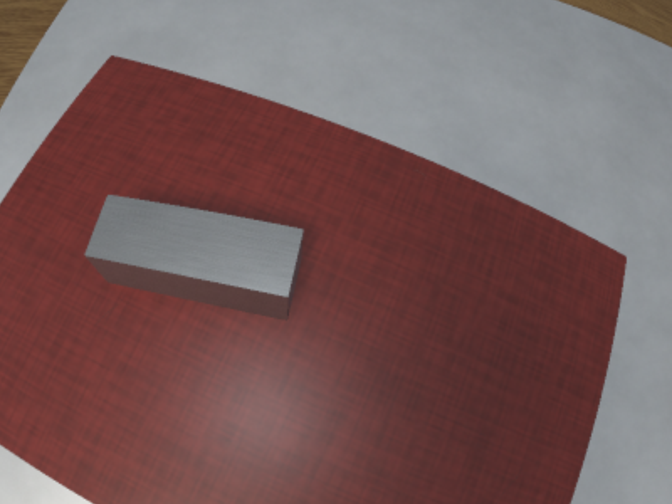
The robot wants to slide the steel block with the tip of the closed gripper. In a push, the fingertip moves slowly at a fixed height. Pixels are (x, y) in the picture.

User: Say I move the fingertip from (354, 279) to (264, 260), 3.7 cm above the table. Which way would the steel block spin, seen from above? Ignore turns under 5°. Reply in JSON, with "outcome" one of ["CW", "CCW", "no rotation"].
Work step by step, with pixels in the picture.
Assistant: In the picture, it goes mostly left.
The center of mass is at (196, 257). Projected to the push's height, it's at (193, 247).
The push's line passes through the center of mass.
Pushing left, through the center of mass, slides it with almost no turn.
Answer: {"outcome": "no rotation"}
